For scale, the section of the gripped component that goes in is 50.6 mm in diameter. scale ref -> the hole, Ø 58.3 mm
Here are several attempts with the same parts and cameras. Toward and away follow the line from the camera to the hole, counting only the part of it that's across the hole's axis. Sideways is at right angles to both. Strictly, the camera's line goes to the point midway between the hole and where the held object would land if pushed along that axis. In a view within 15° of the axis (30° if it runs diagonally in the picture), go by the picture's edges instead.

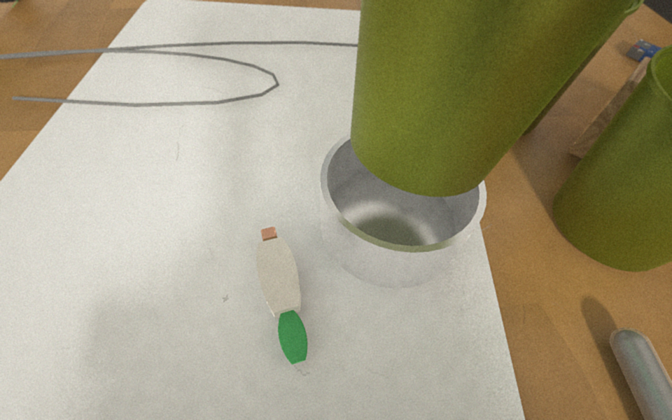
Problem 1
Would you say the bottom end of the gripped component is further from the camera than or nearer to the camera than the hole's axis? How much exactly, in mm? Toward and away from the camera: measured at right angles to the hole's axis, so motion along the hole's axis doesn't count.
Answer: further, 6 mm
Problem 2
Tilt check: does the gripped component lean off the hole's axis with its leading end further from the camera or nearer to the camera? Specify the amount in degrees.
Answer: nearer, 5 deg
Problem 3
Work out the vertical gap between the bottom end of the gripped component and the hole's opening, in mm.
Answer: 14 mm

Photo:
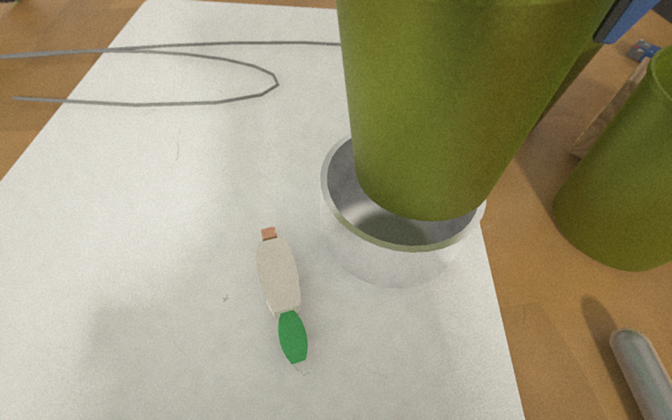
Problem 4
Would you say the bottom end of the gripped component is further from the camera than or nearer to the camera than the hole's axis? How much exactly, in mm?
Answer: further, 4 mm
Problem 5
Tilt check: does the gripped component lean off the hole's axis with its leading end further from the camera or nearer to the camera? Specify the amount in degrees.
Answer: nearer, 1 deg
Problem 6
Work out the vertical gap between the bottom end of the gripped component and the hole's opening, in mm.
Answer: 5 mm

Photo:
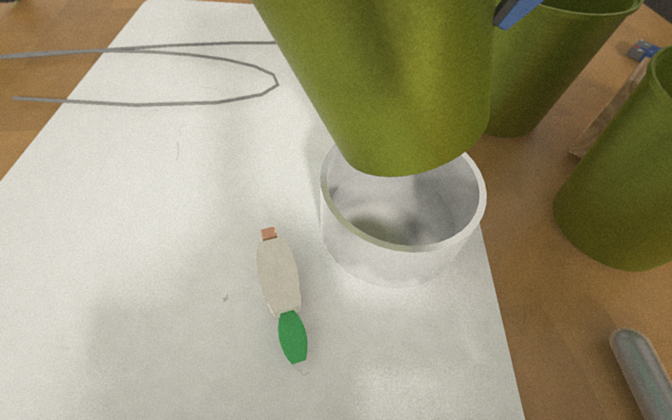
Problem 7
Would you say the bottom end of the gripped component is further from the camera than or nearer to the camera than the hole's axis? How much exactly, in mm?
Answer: further, 6 mm
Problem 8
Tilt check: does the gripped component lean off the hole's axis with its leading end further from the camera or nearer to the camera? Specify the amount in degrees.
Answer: 0 deg
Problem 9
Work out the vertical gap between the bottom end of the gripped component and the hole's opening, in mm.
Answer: 21 mm

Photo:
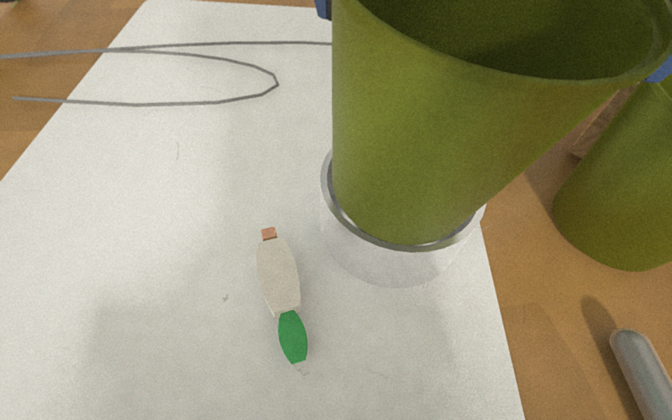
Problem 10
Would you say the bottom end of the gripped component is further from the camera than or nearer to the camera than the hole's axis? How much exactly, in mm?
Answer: nearer, 5 mm
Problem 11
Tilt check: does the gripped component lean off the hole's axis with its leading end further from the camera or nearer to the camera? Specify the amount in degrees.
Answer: further, 3 deg
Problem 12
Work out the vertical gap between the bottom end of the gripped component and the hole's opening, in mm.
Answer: 4 mm

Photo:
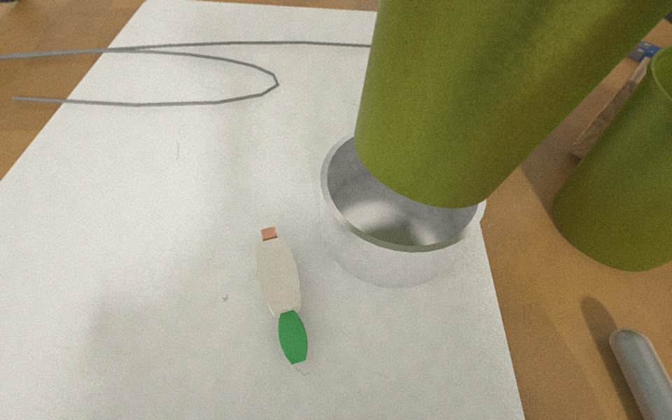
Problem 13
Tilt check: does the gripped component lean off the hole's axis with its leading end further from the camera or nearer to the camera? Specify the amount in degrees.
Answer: nearer, 9 deg
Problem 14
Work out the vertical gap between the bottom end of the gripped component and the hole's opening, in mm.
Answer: 16 mm

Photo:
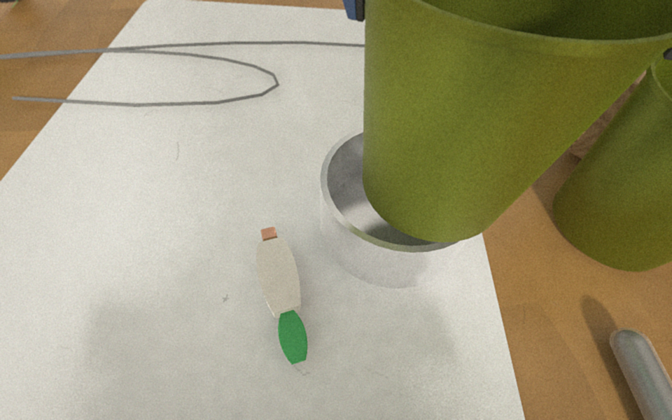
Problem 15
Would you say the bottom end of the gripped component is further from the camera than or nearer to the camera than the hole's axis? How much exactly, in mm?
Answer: nearer, 1 mm
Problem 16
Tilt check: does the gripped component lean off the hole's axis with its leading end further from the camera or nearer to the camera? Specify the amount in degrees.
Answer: 0 deg
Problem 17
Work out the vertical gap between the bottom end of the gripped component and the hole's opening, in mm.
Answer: 4 mm
